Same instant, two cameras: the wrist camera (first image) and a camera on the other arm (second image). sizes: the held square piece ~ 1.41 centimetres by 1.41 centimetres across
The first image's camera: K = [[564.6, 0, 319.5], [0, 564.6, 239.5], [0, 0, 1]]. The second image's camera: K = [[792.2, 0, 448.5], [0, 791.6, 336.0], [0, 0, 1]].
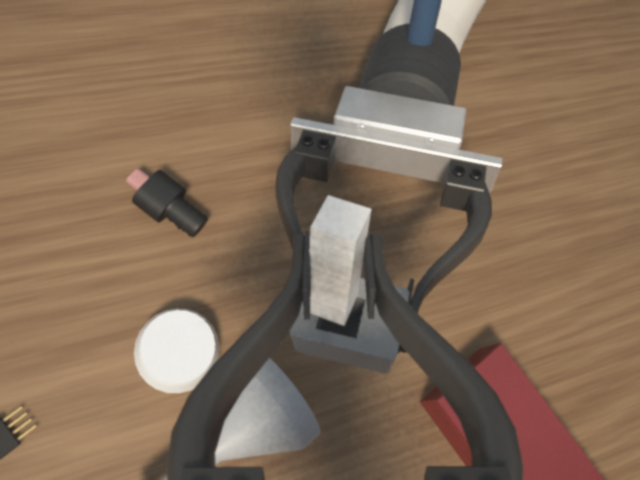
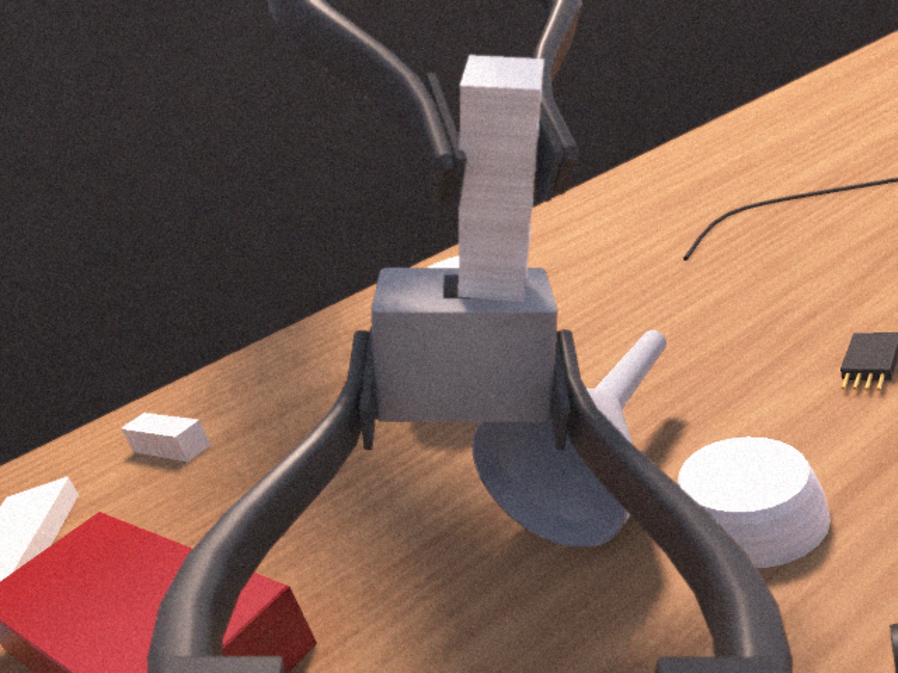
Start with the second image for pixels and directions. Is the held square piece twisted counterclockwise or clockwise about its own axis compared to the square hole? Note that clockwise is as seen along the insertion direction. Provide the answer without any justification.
Clockwise
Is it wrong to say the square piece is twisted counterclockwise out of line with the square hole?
Yes
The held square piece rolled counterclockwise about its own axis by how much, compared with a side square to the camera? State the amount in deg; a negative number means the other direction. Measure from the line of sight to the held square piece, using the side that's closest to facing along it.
-4
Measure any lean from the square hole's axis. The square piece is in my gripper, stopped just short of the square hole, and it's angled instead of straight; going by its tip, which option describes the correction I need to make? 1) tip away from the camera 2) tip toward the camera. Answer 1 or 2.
2
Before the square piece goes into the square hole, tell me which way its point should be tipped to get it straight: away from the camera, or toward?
Toward
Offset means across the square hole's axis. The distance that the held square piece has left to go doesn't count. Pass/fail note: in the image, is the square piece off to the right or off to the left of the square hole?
Off to the right
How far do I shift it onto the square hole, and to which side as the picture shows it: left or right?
3.7 mm to the left
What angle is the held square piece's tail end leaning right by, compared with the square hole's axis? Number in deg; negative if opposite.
1
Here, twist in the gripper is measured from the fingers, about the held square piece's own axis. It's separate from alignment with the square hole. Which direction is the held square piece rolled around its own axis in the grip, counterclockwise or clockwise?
Clockwise
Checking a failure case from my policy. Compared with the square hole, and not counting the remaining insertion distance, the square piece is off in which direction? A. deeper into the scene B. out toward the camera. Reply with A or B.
B
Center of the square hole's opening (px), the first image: (340, 313)
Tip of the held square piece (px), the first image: (332, 303)
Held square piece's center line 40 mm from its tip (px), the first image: (339, 233)
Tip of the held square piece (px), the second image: (494, 279)
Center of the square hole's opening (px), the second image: (477, 285)
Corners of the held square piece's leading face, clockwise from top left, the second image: (466, 259), (527, 264), (523, 301), (458, 296)
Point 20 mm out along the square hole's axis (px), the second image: (478, 198)
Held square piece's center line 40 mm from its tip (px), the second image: (501, 108)
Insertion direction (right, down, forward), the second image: [0.00, 0.91, 0.42]
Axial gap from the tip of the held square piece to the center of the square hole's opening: 2.3 mm
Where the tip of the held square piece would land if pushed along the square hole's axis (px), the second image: (493, 289)
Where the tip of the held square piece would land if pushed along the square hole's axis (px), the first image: (332, 305)
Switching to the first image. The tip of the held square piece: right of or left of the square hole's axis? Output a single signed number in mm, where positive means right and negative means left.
-2.9
